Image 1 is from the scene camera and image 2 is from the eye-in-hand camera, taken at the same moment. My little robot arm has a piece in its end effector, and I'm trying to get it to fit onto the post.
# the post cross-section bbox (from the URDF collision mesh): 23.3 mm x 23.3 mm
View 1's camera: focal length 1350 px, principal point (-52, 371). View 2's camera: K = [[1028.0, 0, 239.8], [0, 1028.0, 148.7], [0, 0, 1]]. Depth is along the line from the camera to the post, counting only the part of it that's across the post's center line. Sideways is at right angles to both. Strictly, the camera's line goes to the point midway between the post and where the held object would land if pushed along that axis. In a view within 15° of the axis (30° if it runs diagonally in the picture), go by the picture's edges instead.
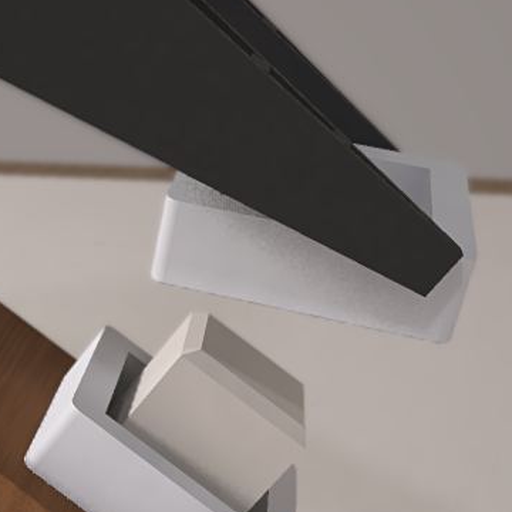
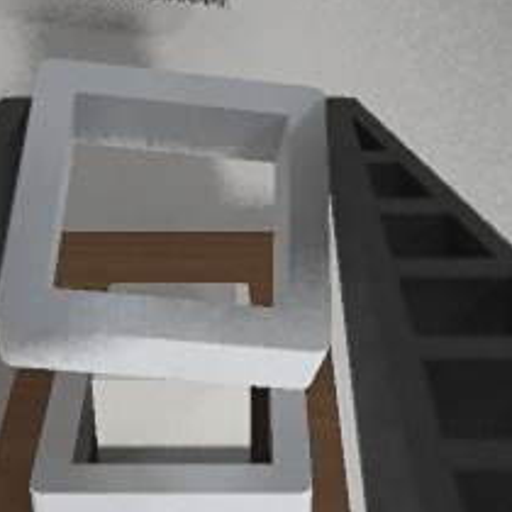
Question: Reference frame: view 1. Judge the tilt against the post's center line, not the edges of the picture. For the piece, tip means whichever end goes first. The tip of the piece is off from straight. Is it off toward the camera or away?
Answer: away

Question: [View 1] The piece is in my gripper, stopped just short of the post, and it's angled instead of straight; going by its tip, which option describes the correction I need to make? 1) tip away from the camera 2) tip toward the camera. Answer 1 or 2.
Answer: 2

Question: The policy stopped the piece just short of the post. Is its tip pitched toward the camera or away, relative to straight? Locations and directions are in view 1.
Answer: Its tip is pitched away from the camera.

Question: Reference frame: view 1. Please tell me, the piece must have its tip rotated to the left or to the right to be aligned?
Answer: To the left.

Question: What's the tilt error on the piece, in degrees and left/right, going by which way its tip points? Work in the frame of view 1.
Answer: 24° right

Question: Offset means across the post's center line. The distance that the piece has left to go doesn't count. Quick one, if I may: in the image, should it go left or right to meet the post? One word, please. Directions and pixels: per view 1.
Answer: right

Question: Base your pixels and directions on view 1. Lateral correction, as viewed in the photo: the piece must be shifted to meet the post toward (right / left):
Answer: Right
